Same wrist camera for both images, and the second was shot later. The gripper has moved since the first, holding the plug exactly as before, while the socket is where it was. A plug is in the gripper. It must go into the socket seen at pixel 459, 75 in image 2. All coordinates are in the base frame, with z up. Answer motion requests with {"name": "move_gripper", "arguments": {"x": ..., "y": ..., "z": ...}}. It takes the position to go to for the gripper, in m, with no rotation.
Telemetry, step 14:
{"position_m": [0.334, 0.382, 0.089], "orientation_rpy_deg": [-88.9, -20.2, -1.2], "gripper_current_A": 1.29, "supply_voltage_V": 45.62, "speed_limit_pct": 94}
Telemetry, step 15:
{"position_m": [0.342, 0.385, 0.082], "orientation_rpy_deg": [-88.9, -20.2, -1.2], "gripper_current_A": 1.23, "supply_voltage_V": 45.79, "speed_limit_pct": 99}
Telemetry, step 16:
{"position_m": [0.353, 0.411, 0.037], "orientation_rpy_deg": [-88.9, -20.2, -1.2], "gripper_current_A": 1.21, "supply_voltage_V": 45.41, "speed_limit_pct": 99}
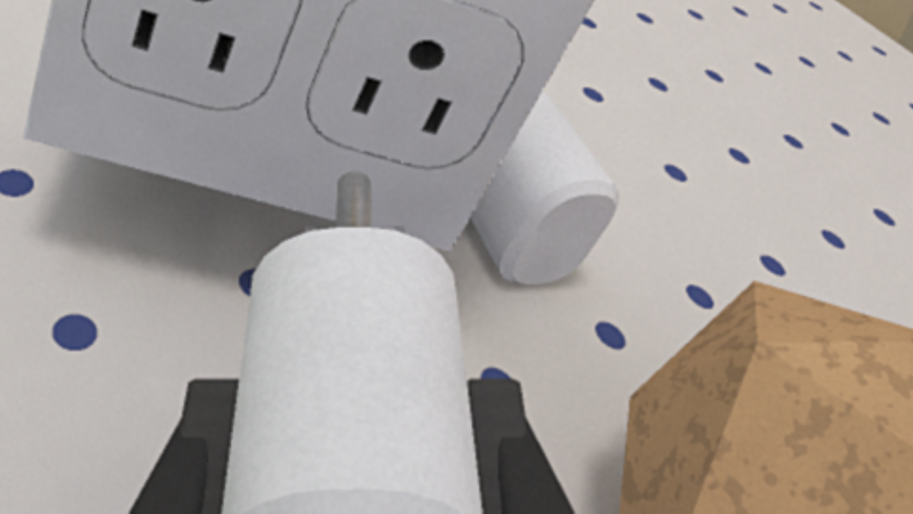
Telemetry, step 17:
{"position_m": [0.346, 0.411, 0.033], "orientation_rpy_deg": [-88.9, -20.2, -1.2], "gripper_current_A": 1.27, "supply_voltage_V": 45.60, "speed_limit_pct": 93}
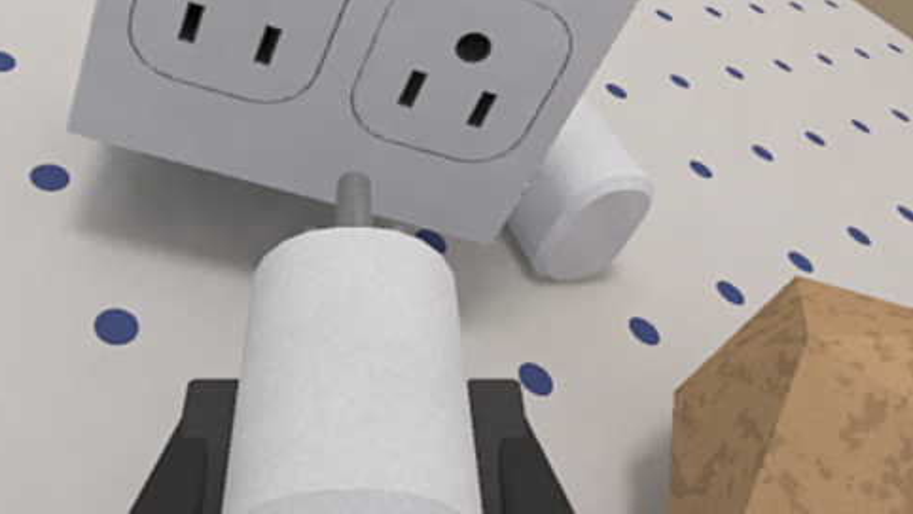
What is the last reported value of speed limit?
93%
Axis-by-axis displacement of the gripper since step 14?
[0.012, 0.029, -0.056]
